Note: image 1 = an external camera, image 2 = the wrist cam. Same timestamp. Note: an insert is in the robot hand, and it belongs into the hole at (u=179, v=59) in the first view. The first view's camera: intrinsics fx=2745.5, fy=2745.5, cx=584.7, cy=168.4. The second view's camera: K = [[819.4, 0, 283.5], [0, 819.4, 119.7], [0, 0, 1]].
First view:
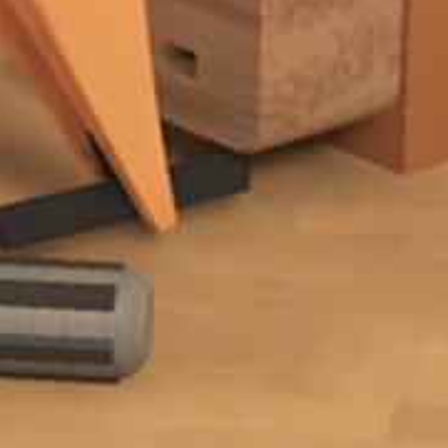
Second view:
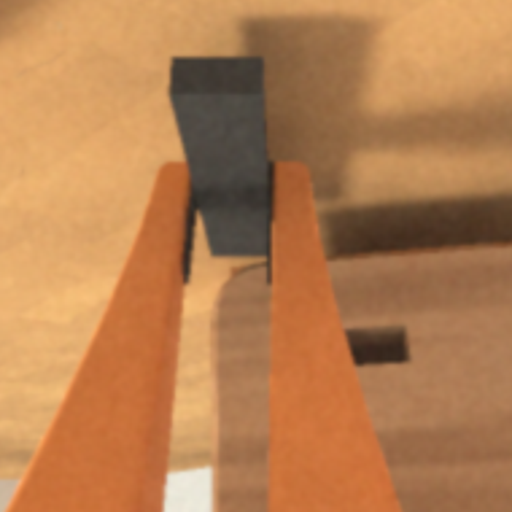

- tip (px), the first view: (236, 171)
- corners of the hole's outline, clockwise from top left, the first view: (161, 39), (197, 53), (196, 81), (161, 66)
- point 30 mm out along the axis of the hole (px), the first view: (66, 90)
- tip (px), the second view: (241, 243)
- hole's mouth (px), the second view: (372, 345)
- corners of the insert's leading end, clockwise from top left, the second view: (212, 230), (270, 230), (270, 256), (210, 256)
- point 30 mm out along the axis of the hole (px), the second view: (370, 299)
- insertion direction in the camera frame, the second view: [0.11, 0.45, 0.89]
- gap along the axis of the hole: 2.0 mm
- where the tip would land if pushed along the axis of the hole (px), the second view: (242, 247)
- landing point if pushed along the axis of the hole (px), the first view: (243, 169)
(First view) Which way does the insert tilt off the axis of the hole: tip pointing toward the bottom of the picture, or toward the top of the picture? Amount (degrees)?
down, 3 degrees
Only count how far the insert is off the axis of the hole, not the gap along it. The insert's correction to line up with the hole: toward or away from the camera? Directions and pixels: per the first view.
Away
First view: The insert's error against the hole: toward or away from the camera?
Toward
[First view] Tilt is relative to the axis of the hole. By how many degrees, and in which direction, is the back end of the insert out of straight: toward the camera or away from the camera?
5°, away from the camera
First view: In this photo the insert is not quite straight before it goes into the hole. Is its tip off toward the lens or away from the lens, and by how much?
Toward the lens, 5°
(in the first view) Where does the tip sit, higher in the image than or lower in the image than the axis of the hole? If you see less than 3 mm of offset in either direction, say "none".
lower
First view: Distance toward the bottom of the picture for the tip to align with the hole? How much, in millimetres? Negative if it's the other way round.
-26.2
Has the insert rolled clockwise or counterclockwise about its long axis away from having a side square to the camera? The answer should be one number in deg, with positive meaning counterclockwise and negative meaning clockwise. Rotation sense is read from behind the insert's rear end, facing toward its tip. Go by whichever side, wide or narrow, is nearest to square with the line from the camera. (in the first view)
-29
